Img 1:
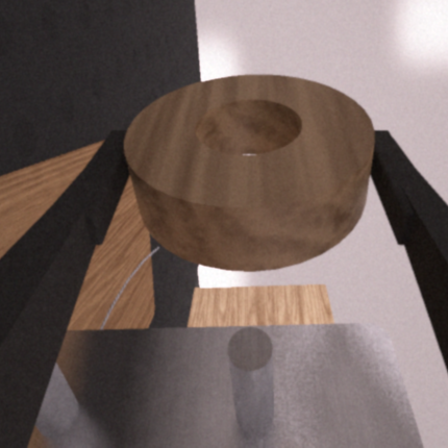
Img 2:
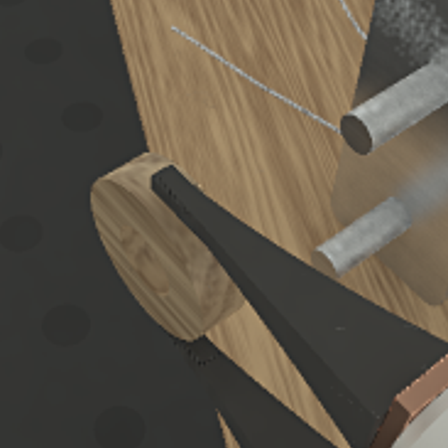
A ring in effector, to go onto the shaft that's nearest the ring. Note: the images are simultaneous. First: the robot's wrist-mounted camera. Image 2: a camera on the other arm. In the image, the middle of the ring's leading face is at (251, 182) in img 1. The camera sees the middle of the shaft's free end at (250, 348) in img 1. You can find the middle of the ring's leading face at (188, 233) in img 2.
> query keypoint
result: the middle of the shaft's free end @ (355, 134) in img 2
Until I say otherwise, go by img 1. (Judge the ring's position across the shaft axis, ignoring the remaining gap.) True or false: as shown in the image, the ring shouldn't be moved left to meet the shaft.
False
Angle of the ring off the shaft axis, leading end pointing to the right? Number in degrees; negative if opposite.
0
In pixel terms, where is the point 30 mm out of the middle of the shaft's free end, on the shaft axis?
(246, 296)
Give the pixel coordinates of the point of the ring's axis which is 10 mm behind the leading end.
(250, 151)
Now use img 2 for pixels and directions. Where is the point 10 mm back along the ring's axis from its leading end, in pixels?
(163, 248)
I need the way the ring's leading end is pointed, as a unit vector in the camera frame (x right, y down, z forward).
[0.77, -0.49, 0.40]
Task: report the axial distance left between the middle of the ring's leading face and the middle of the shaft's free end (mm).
77.8
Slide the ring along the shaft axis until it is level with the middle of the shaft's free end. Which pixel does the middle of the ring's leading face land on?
(357, 127)
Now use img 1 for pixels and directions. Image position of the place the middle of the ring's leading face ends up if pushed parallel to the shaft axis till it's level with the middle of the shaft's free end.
(260, 347)
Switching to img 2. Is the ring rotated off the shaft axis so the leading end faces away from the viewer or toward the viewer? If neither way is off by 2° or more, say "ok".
ok
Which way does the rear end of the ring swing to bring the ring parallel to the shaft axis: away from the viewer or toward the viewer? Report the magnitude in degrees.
0°
